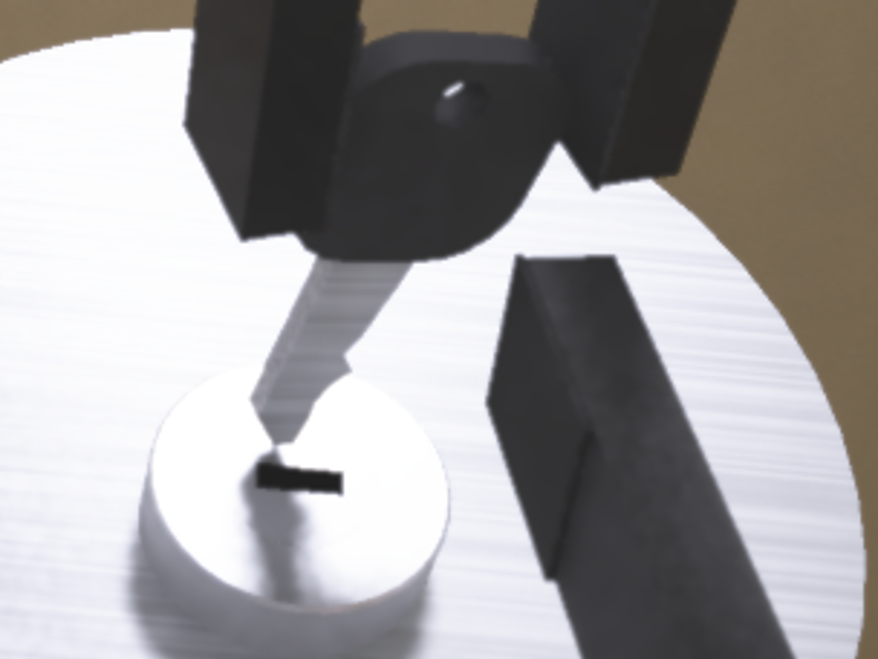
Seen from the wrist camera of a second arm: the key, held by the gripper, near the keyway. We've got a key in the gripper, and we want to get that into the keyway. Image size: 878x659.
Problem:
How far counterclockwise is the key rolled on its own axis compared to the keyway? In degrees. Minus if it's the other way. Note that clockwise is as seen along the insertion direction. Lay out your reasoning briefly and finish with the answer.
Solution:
Across its leading end, its midline runs from (266, 434) to (289, 433)
Matched to the keyway, that would run from (265, 431) to (290, 436)
So it's rolled about 18° counterclockwise
Final answer: +18
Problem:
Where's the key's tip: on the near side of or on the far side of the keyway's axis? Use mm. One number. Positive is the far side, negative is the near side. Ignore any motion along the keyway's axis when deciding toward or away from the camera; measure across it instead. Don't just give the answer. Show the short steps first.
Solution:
Leading end at (278, 434), keyway at (300, 479)
Gap along the axis ≈ 1.6 mm
Pushed straight in, it lands at (274, 445)
Its miss has a component of 25.8 px to the far side
Scale that way ≈ 9.96 px/mm
Offset = 25.8 / 9.96 = 2.6 mm
Final answer: +2.6
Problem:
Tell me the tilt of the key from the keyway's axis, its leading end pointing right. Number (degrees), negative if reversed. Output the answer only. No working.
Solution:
-8
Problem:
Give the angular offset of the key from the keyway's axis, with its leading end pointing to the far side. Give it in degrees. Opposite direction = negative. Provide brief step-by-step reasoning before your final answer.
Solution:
If it were straight, the key would be seen about 37° from end-on
It's seen about 49° from end-on
Its rear end leans 49 - 37 = 12° to the far side, so its leading end points to the near side
Final answer: -12
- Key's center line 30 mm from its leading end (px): (423, 148)
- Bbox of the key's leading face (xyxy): [261, 423, 294, 444]
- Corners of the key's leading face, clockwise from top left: (261, 423), (284, 423), (294, 444), (271, 444)
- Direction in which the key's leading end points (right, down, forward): [-0.23, 0.69, 0.69]
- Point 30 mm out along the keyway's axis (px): (375, 236)
